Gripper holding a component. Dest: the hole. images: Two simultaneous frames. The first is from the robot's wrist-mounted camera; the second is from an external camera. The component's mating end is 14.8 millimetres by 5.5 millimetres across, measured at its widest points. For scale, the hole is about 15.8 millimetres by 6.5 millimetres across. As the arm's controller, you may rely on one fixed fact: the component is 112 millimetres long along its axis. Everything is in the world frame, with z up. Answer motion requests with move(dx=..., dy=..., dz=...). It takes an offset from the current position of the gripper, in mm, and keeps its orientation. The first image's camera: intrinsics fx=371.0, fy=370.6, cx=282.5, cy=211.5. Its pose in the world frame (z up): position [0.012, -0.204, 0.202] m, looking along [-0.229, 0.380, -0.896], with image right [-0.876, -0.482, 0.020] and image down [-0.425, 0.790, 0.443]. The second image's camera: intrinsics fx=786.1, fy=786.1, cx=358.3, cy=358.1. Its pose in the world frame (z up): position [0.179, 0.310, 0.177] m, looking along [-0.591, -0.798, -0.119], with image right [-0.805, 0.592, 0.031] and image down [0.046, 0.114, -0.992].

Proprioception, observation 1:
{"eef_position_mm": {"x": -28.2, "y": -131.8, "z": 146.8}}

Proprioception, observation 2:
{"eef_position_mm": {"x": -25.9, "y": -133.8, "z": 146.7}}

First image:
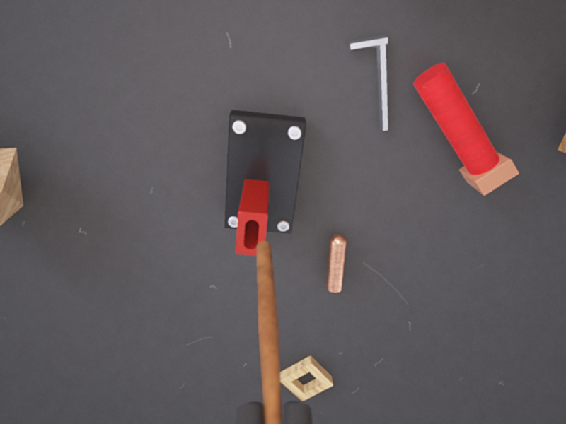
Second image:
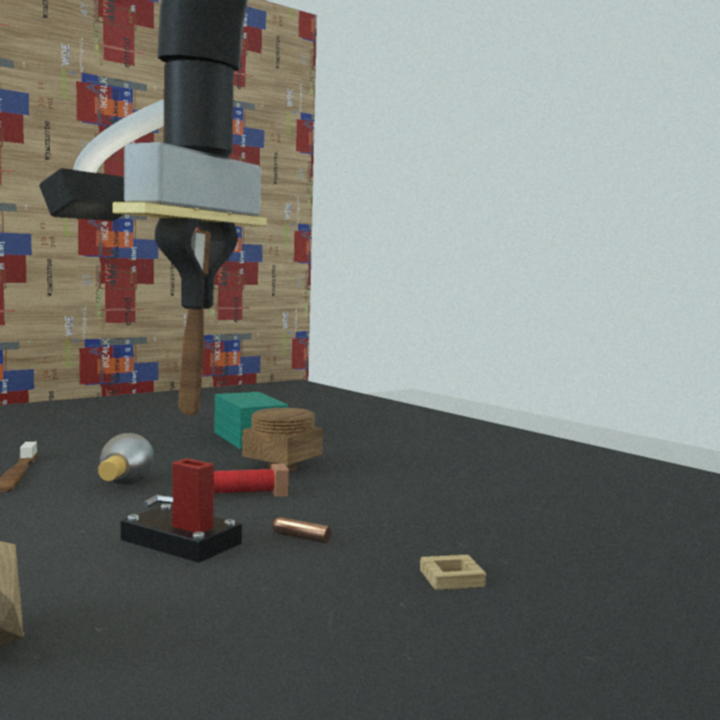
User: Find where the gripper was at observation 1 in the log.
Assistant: {"x": -28.2, "y": -131.8, "z": 146.8}
